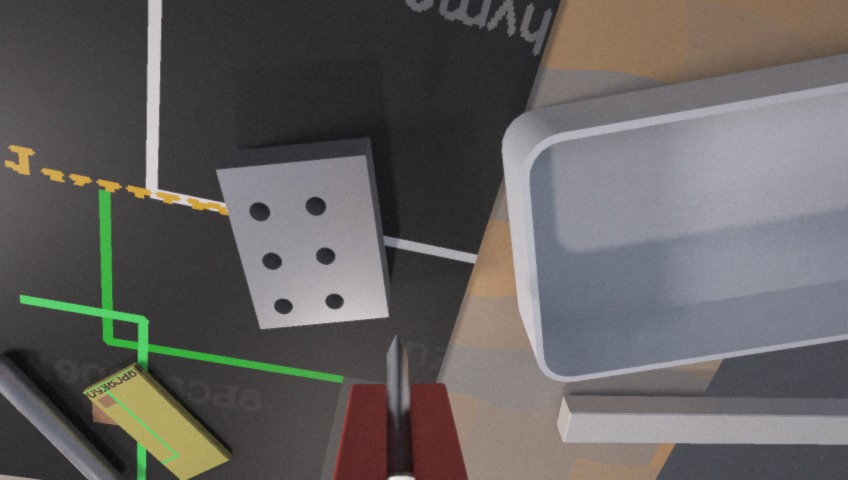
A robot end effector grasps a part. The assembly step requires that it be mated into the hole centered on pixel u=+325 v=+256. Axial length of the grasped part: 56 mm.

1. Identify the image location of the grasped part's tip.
[396, 336]
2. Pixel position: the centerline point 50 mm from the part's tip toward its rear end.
[399, 472]
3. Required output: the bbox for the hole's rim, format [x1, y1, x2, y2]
[315, 247, 335, 264]
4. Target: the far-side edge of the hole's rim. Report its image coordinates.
[324, 264]
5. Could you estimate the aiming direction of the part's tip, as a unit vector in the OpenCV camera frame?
[-0.06, -0.44, 0.90]
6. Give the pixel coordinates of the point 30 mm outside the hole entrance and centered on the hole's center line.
[311, 304]
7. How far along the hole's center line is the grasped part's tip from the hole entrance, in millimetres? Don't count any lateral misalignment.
27.4 mm
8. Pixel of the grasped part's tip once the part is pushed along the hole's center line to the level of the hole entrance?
[397, 289]
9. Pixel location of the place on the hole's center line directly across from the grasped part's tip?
[313, 299]
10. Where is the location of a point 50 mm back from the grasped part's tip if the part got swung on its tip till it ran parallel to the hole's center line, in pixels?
[394, 472]
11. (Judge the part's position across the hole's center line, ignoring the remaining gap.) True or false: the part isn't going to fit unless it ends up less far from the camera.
True
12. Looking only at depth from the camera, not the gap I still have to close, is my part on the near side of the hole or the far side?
It's on the far side.
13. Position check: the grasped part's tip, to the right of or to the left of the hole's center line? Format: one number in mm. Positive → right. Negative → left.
26.6
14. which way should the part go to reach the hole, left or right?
left
